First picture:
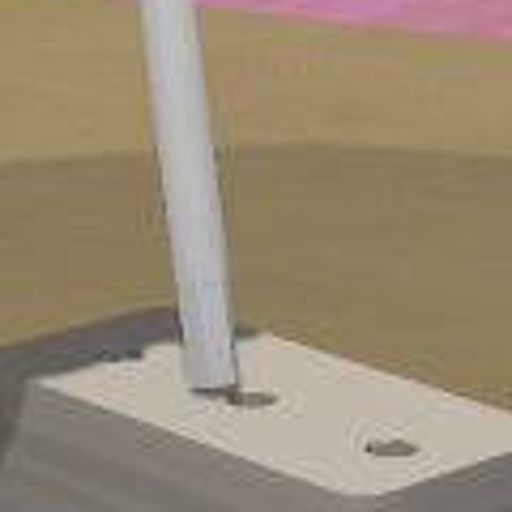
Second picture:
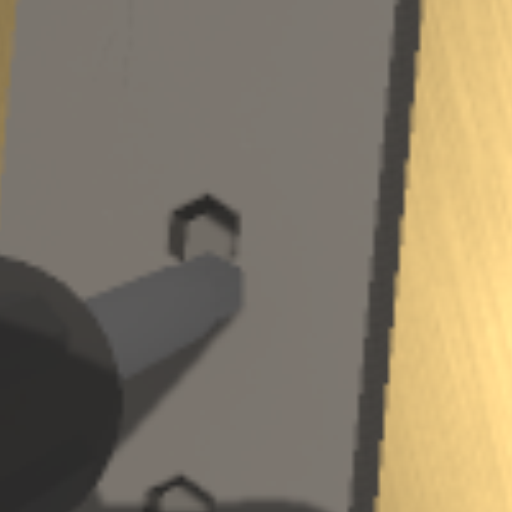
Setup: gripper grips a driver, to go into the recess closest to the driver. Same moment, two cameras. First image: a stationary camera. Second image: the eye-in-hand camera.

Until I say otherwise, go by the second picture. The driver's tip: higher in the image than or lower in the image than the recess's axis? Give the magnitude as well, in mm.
4 mm lower

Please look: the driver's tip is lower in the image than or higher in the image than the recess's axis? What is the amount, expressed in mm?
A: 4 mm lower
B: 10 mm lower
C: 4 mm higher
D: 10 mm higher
A

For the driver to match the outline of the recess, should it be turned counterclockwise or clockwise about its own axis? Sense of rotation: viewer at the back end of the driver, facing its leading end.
clockwise

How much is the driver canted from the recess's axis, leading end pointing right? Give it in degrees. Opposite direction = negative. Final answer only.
+2

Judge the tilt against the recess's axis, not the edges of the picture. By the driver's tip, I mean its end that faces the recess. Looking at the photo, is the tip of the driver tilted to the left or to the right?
To the right.

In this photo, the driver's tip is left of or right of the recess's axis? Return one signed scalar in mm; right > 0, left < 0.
+1

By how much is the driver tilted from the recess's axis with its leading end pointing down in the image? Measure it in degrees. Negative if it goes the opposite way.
-11

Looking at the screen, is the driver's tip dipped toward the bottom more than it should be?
No
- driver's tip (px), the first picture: (216, 386)
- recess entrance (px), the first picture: (251, 398)
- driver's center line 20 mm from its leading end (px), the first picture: (188, 170)
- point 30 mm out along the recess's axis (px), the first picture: (249, 78)
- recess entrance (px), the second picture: (202, 233)
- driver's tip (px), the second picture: (212, 288)
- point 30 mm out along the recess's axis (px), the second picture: (101, 165)
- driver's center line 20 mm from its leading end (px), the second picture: (140, 322)
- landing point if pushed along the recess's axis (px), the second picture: (213, 289)
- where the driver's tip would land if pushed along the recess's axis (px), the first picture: (216, 391)
